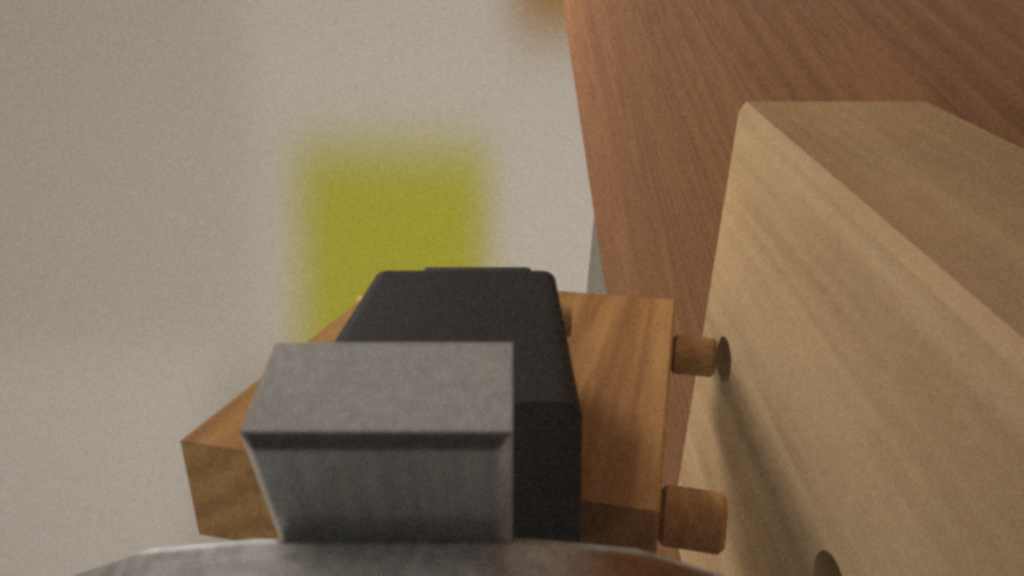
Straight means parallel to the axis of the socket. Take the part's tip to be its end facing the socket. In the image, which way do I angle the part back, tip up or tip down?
Tip up

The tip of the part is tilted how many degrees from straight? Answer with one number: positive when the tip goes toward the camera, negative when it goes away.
+12°

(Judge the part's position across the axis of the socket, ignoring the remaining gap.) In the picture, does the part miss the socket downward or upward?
It misses upward in the picture.

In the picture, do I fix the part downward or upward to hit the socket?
Fix it downward in the picture.

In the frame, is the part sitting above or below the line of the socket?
Above
